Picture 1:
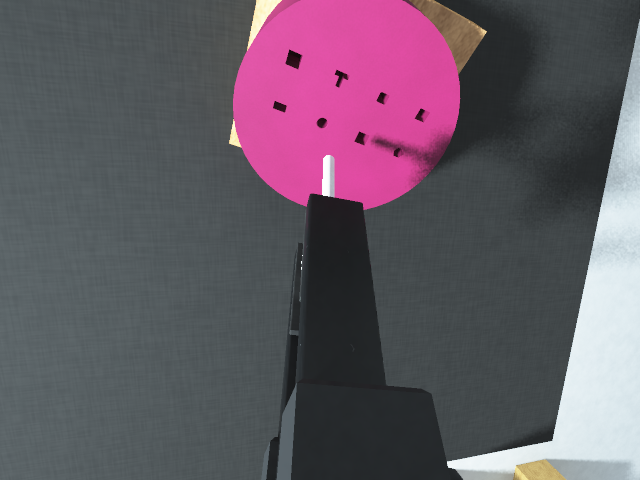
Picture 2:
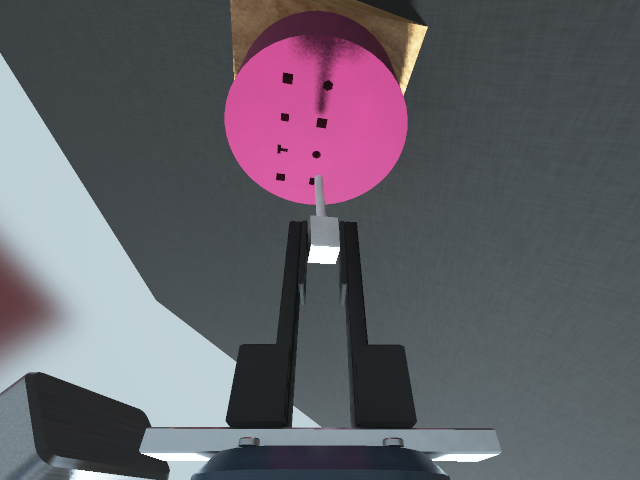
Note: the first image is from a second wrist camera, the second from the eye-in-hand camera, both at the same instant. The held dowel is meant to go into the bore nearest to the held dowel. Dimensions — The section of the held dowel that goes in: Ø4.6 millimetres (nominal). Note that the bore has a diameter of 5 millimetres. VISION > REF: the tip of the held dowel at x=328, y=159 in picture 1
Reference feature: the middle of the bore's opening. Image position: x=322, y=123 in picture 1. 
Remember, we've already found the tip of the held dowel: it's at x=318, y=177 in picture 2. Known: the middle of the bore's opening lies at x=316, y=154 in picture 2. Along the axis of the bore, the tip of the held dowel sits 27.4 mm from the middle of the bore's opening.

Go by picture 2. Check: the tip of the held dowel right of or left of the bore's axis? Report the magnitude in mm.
right, 1.6 mm
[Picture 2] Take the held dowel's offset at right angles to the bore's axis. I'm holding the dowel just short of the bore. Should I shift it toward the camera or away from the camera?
I should shift it away from the camera.
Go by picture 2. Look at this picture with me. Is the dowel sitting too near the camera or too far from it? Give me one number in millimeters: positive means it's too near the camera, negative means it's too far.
+3.4 mm
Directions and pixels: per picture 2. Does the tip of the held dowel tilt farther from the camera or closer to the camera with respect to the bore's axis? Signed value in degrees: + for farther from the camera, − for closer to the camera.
0.0
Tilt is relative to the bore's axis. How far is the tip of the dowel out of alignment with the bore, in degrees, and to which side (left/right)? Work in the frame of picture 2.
3.4 degrees, left
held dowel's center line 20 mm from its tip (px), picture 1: x=328, y=190
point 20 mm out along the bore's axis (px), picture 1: x=322, y=144
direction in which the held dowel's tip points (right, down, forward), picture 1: [0.02, -0.76, 0.65]
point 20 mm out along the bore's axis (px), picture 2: x=315, y=174
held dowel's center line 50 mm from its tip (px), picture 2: x=323, y=247
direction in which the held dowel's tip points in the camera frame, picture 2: [-0.06, -0.75, 0.66]
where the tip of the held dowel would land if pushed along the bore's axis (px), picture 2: x=319, y=149
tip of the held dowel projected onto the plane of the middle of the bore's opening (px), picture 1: x=328, y=128
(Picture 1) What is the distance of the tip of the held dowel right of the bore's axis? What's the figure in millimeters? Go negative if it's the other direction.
2.9
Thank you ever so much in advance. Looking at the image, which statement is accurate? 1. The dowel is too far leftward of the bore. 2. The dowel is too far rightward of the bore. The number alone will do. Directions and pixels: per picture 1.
2
